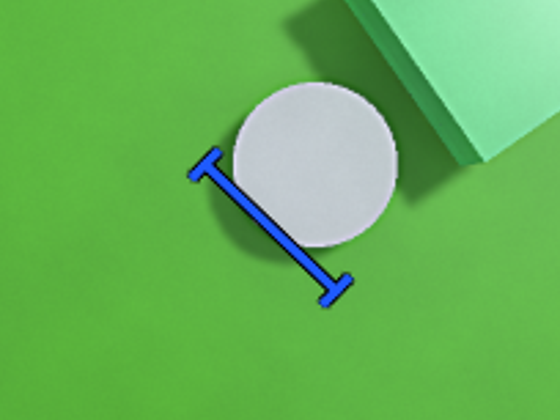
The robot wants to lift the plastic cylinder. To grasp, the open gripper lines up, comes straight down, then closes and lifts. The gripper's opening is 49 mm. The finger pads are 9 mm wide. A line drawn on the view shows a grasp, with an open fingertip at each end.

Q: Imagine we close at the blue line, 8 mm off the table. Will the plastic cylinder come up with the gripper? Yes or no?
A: No
